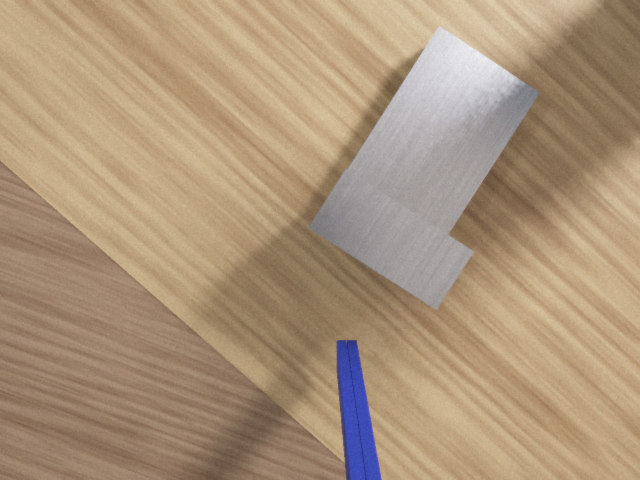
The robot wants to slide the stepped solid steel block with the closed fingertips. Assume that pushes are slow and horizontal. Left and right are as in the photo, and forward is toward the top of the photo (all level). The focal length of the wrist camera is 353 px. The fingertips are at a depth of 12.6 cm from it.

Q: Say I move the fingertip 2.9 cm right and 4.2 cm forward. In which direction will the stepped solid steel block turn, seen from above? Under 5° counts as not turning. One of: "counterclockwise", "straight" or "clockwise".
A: counterclockwise
